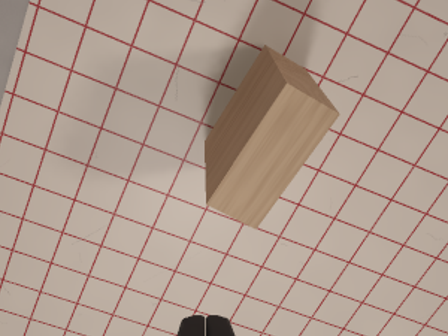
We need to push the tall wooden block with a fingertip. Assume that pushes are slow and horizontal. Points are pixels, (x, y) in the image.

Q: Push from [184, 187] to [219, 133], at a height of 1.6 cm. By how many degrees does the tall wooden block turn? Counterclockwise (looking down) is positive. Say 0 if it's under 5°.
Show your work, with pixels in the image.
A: In the image, it goes mostly up.
The center of mass is at [260, 130]. Projected to the push's height, it's at [256, 115].
The push's line passes left of the center of mass.
Pushing up, left of the center of mass, turns it clockwise.
Answer: -9
